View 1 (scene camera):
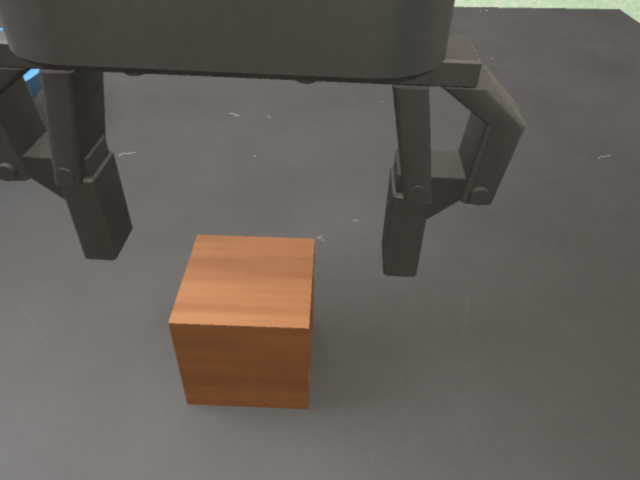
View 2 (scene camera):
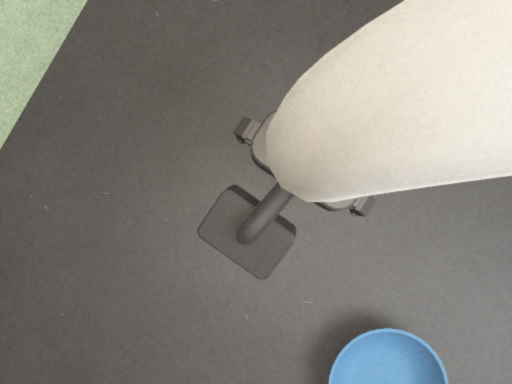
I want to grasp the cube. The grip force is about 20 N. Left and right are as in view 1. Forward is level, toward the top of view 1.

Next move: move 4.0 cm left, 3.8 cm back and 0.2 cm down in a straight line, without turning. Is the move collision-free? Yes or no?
No
